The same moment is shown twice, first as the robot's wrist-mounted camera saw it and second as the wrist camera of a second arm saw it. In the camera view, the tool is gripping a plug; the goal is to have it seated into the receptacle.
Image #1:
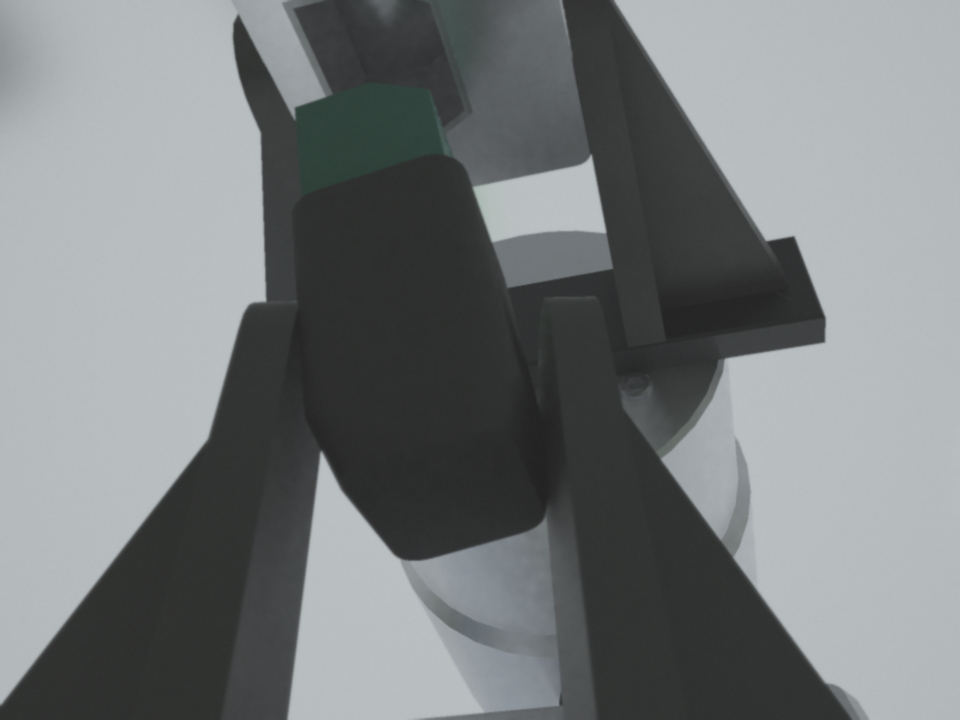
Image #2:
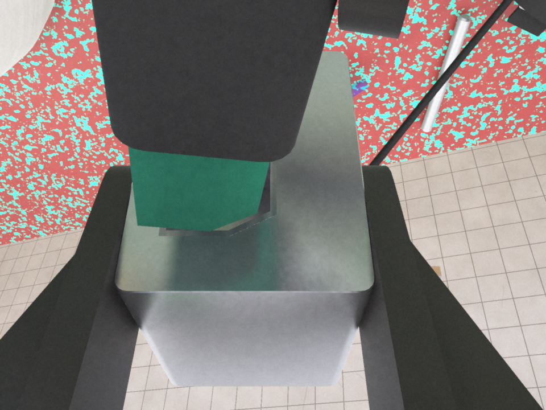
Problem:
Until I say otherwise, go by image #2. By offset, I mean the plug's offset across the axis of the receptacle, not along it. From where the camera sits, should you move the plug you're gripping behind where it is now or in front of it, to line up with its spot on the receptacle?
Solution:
Behind
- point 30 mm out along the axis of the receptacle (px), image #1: (375, 269)
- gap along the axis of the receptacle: 8 mm
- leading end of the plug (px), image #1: (388, 157)
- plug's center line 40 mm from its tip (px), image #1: (440, 453)
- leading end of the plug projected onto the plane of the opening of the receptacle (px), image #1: (391, 111)
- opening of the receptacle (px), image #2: (222, 170)
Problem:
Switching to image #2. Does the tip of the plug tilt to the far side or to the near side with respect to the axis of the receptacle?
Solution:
far side
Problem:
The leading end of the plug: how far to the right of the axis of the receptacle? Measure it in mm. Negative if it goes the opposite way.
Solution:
-2
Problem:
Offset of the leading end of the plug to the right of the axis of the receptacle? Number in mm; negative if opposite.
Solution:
-2
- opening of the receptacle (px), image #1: (388, 73)
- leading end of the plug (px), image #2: (204, 163)
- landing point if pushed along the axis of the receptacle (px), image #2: (210, 199)
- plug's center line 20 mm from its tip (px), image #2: (213, 36)
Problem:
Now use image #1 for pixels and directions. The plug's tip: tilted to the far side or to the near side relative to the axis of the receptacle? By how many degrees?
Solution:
far side, 2.8°
